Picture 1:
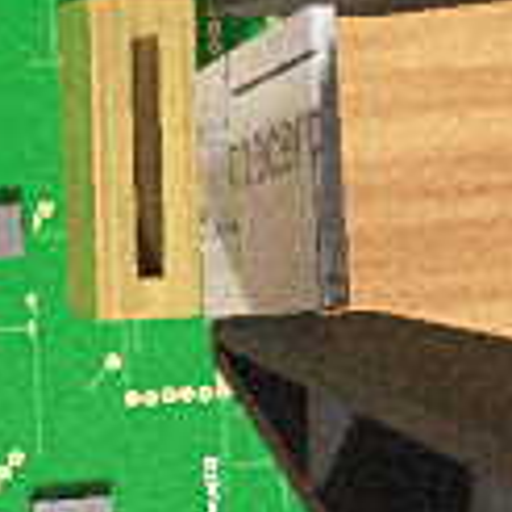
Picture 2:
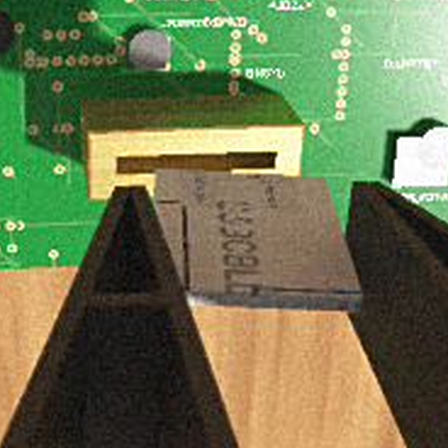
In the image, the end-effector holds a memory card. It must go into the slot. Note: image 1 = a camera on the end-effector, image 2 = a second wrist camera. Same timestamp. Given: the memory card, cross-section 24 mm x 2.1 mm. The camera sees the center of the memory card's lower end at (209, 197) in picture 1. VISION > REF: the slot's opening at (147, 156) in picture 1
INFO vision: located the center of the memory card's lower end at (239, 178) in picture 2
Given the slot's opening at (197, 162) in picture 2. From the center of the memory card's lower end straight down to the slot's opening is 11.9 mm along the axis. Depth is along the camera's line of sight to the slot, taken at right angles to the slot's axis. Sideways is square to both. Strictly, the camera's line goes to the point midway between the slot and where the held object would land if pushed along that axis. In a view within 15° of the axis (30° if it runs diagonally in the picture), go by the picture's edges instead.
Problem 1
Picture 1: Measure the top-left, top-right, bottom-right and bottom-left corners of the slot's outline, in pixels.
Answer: (130, 34), (158, 33), (165, 278), (136, 279)
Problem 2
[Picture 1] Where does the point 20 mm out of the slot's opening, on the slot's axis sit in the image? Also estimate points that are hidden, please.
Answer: (209, 159)
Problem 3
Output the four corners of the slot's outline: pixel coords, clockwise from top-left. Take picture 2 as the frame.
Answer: (115, 156), (277, 150), (276, 169), (115, 175)
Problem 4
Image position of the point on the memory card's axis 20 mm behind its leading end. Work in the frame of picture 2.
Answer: (250, 248)
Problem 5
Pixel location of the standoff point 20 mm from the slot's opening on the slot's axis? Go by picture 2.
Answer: (223, 223)
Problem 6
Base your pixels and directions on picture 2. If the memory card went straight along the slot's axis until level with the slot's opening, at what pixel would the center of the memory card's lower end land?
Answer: (222, 145)
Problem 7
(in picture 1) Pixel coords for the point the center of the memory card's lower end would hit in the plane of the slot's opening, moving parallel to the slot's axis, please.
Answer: (173, 193)
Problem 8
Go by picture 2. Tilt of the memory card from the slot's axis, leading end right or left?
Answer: right
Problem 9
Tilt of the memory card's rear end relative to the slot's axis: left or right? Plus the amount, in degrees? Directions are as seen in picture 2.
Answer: 8 deg left
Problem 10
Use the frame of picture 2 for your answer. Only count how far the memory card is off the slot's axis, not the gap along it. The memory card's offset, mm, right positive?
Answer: 4.6 mm
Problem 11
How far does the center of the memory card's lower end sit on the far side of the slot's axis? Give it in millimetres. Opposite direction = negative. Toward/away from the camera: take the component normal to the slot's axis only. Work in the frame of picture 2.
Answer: -0.7
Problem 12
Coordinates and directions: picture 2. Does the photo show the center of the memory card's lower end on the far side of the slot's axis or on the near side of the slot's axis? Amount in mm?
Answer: 0.7 mm to the near side
